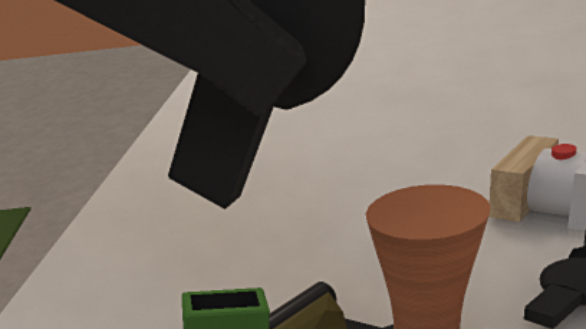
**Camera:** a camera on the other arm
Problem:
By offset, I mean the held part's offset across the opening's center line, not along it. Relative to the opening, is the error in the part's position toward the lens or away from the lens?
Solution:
Away from the lens

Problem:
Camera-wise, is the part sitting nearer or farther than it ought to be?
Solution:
farther

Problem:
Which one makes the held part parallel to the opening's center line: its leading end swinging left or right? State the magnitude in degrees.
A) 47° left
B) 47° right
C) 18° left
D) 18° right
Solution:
D

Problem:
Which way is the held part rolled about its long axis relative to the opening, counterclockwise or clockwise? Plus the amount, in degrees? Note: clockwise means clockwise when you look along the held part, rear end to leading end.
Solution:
Clockwise, 31°

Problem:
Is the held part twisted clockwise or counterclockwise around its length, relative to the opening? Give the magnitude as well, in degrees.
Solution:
Clockwise, 31°

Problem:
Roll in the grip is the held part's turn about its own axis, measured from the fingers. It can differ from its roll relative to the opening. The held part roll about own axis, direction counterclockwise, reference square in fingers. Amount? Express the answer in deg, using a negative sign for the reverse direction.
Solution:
-31

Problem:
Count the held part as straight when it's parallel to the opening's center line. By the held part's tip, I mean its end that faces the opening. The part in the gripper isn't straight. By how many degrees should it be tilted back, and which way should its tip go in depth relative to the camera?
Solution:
10°, tip toward the camera

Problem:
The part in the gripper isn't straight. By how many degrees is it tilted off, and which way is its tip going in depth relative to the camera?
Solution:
10°, tip away from the camera

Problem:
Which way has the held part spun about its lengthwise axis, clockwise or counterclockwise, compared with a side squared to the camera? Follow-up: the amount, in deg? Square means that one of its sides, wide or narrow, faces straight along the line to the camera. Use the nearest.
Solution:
Clockwise, 18°

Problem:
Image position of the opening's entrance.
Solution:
(224, 300)

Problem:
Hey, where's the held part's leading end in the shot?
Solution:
(203, 188)

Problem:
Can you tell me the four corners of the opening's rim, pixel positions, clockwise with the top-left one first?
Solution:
(190, 294), (255, 290), (260, 306), (192, 310)

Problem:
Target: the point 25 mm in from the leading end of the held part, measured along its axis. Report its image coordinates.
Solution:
(251, 43)

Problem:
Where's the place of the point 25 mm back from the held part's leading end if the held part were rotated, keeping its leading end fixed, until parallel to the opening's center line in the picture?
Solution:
(198, 27)

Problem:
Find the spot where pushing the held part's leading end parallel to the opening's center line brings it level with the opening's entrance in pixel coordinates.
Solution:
(207, 295)
